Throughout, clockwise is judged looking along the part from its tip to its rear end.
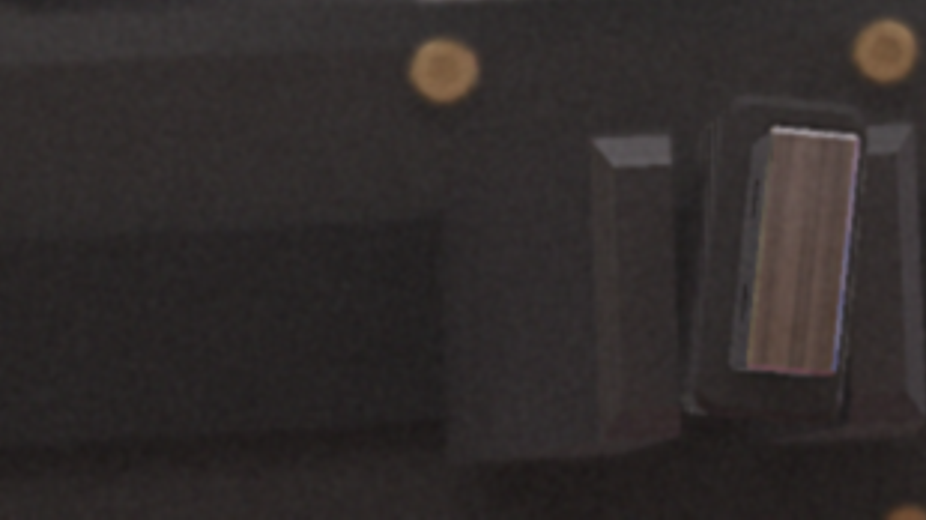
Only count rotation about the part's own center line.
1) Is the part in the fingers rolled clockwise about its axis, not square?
Yes
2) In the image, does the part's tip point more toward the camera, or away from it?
Toward
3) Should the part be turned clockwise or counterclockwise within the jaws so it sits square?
Counterclockwise
